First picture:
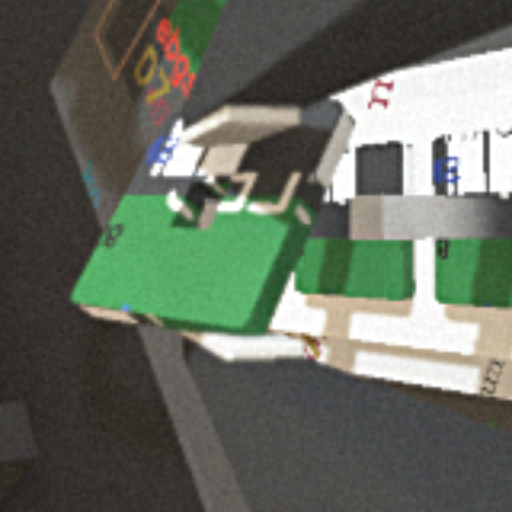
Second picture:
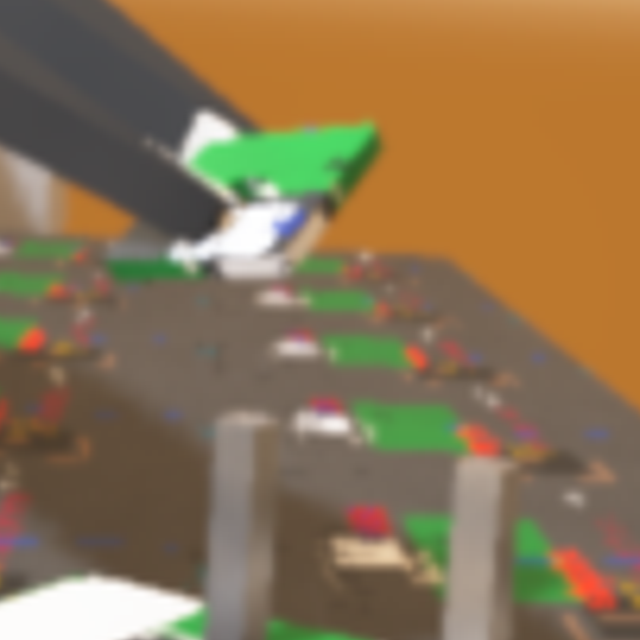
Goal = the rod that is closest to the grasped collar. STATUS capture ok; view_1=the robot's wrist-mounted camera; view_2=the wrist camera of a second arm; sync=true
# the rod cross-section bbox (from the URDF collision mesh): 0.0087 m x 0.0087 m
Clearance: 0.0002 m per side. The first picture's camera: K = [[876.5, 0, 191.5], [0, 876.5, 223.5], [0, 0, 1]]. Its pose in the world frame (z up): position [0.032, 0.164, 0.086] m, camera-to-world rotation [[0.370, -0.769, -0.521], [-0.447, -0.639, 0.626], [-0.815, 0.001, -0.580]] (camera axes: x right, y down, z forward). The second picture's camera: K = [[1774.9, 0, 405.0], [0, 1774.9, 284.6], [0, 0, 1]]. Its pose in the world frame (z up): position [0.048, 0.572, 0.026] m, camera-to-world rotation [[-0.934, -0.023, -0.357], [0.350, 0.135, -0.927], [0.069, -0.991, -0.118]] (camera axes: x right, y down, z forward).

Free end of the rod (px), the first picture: [366, 217]
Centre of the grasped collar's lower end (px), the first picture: [217, 221]
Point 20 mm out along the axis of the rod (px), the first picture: [289, 217]
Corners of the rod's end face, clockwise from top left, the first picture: [349, 196], [382, 194], [383, 239], [350, 239]
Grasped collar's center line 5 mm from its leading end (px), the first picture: [199, 204]
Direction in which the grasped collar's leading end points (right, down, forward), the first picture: [0.59, 0.54, 0.60]
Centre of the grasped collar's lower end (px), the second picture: [251, 213]
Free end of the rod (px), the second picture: [248, 418]
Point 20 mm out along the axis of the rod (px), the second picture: [255, 313]
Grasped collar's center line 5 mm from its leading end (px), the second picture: [240, 191]
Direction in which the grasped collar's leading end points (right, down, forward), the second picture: [0.34, 0.80, 0.50]
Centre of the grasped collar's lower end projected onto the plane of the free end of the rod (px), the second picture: [239, 416]
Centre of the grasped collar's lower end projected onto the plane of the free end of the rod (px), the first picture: [376, 221]

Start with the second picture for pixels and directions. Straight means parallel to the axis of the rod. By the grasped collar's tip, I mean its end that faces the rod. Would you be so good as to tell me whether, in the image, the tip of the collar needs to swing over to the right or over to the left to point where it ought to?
It needs to swing 25° over to the left.

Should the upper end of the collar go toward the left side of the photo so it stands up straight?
No

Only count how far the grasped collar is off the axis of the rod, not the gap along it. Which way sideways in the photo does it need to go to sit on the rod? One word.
right

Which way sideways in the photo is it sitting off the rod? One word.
left

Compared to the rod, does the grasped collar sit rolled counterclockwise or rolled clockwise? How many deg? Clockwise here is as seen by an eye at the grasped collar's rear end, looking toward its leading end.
0 degrees

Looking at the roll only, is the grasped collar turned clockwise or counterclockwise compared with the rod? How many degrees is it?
0 degrees

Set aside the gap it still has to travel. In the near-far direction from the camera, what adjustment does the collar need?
Move it nearer the camera.

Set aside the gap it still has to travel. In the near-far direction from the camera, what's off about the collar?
It's too far from the camera.

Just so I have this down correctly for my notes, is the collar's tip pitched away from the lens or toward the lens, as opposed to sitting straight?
Away

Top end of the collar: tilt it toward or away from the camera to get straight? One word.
away

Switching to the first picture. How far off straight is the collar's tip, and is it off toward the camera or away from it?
10°, away from the camera

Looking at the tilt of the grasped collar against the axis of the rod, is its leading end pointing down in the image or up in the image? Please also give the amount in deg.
Down, 33 degrees

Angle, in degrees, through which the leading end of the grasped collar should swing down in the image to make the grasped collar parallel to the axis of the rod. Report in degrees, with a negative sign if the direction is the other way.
-33
